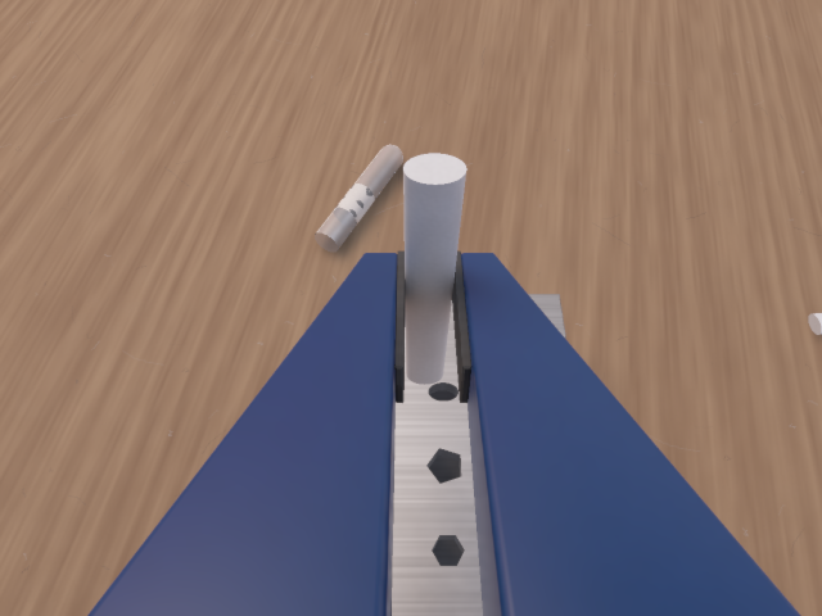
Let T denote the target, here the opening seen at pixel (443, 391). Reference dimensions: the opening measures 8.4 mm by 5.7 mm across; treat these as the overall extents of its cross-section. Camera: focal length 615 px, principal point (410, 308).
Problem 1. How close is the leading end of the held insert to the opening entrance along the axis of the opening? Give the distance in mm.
38.0 mm
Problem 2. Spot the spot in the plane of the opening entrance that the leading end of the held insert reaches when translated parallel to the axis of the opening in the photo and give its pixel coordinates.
(422, 435)
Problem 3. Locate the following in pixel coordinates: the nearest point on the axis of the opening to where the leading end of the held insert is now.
(450, 322)
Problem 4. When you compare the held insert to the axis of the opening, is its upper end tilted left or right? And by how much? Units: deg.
0°
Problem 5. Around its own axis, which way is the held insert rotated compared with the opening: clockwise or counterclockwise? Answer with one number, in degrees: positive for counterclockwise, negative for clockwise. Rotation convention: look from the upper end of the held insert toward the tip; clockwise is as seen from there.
0
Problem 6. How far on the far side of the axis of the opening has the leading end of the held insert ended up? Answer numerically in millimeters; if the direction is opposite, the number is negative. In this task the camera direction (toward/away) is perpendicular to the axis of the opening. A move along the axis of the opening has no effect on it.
-13.2
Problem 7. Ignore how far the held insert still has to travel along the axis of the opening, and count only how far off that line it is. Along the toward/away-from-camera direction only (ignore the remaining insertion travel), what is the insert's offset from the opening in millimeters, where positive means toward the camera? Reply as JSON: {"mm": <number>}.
{"mm": 13.2}
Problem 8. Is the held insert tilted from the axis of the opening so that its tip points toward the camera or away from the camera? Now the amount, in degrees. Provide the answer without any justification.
1° away
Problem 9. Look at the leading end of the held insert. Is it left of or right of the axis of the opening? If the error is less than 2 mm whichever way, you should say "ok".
Left
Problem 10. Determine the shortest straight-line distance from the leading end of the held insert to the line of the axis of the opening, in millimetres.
14.0
